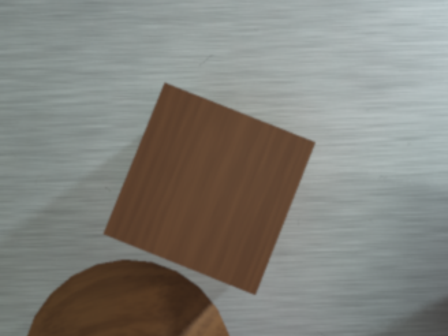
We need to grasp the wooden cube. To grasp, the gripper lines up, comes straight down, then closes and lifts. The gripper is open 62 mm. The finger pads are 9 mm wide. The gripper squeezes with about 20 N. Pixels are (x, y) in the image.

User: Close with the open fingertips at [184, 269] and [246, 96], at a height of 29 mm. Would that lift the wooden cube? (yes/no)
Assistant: yes
